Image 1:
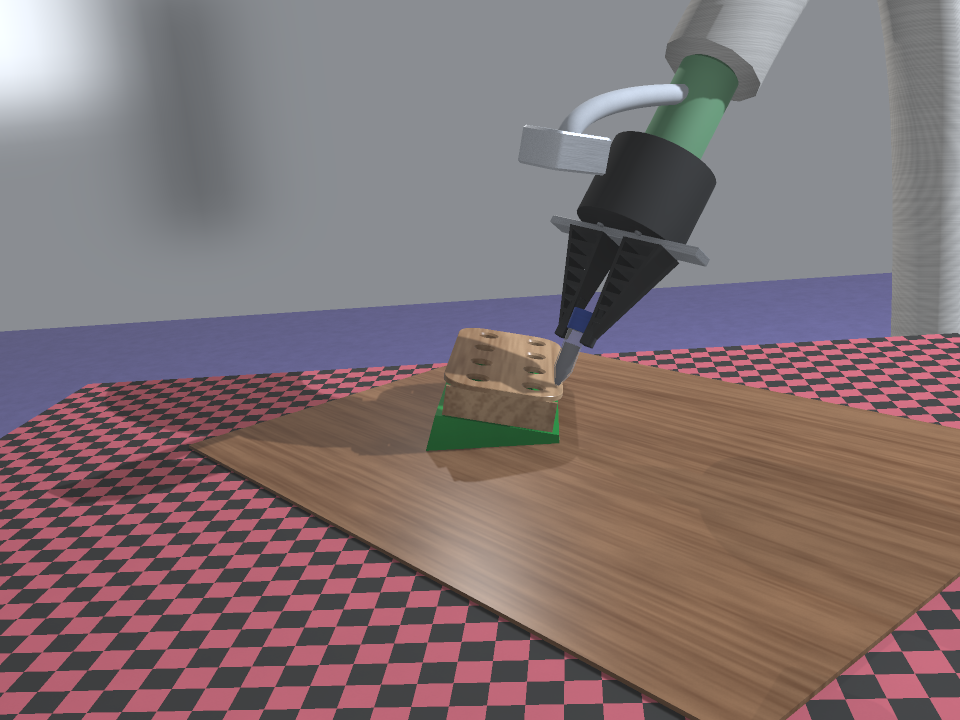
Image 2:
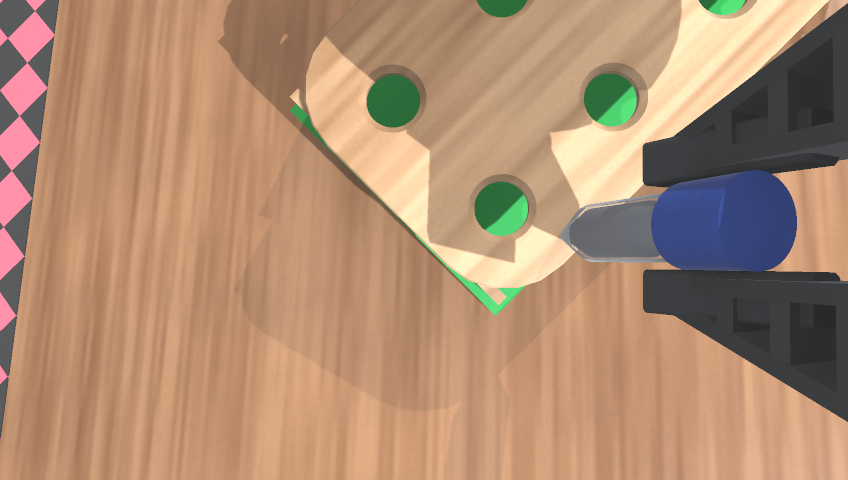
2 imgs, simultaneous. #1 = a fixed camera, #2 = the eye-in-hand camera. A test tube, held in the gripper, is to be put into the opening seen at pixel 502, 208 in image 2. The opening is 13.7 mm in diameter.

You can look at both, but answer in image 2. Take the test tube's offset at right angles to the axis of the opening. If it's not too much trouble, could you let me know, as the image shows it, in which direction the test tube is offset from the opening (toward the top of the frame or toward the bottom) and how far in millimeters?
Toward the bottom of the frame, 7 mm

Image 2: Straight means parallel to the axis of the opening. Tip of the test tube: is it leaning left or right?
Left.

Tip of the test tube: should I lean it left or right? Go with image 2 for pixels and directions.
Right.

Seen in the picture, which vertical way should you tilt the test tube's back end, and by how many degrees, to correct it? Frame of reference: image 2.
Down, 2.1°

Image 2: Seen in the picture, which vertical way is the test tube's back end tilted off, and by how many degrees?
Up, 2.1°

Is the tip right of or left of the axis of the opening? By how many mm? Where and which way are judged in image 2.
right, 15 mm

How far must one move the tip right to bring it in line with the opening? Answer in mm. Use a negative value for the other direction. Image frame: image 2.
-15
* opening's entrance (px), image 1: [533, 386]
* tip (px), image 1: [556, 385]
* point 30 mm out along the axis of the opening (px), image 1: [540, 344]
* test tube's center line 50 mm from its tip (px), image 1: [582, 317]
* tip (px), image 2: [566, 235]
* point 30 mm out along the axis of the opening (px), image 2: [519, 200]
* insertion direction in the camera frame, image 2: [0.03, -0.01, 1.00]
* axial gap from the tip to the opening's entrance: 1 mm
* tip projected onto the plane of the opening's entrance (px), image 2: [565, 235]
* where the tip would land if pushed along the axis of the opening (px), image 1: [556, 387]

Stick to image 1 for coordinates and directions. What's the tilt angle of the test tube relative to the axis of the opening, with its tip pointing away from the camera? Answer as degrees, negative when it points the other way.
-15.9

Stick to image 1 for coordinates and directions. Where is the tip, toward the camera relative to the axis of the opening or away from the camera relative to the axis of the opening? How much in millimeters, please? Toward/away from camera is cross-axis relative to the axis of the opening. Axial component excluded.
away, 7 mm

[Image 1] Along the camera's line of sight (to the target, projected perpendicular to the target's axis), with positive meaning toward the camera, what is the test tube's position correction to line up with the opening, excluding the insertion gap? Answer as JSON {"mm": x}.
{"mm": 7}
